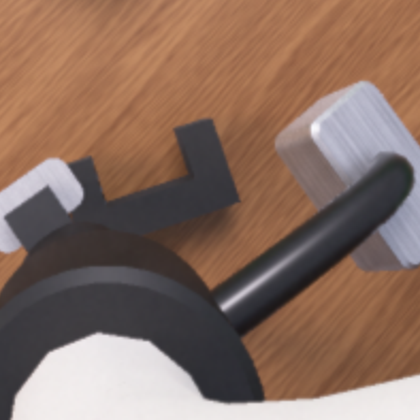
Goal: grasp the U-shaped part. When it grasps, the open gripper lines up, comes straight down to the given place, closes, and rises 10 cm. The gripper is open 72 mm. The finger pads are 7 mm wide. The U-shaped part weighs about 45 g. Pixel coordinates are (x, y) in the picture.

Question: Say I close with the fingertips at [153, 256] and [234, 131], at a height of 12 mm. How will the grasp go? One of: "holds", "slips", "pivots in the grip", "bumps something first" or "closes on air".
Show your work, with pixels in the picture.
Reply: Way in: clear.
The fingers overlap it by 11 mm from their tips.
They meet a corner or a slope.
That's too steep for friction to hold.
Answer: slips
